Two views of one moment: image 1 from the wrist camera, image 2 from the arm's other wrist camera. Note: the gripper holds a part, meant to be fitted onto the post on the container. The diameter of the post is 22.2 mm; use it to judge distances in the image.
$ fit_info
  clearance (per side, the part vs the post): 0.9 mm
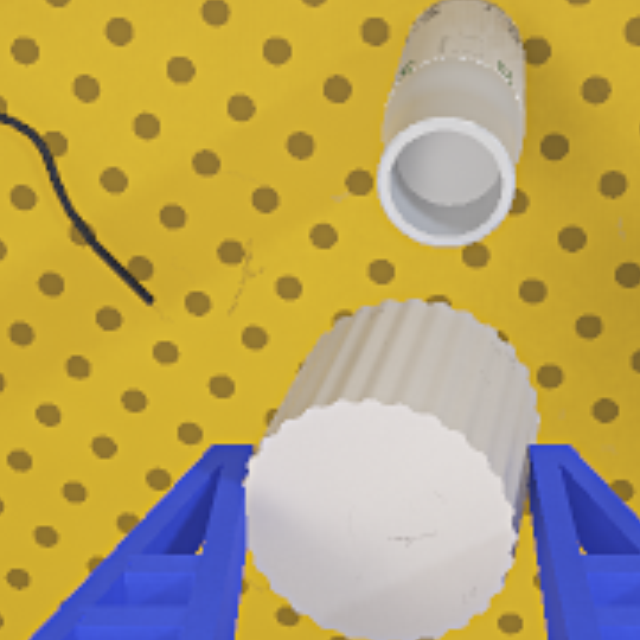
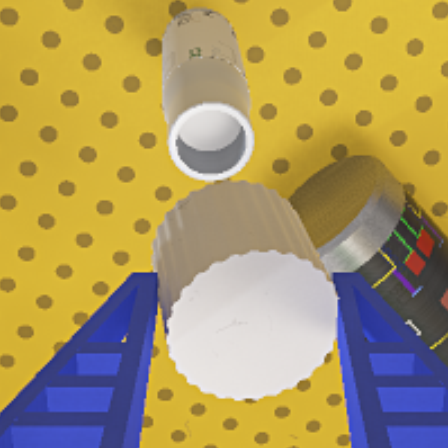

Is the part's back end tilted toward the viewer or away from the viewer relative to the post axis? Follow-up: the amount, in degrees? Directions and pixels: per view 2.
Away, 1°
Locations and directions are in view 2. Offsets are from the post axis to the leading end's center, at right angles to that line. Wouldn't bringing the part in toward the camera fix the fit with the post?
No
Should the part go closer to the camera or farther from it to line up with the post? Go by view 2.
Farther
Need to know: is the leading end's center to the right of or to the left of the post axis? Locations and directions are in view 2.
Right
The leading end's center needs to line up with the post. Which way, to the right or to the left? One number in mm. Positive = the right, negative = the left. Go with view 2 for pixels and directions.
-0.9
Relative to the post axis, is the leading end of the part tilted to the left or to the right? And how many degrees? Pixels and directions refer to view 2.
Left, 6°
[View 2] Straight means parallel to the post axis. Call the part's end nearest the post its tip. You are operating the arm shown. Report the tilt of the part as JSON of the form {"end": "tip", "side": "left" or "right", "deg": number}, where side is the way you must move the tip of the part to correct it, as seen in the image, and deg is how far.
{"end": "tip", "side": "right", "deg": 6}
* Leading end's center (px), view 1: [417, 410]
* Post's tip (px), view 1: [445, 184]
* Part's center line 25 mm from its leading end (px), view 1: [376, 522]
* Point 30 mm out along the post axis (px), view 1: [435, 255]
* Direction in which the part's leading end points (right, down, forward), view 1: [0.19, -0.34, 0.92]
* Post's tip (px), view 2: [211, 142]
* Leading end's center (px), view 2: [228, 249]
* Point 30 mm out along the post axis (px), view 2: [217, 196]
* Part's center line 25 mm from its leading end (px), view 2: [254, 325]
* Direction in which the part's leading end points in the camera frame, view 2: [-0.19, -0.39, 0.90]
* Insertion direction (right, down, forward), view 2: [-0.08, -0.39, 0.92]
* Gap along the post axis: 64.2 mm
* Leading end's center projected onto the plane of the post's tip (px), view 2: [212, 120]
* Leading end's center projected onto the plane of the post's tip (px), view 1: [443, 220]
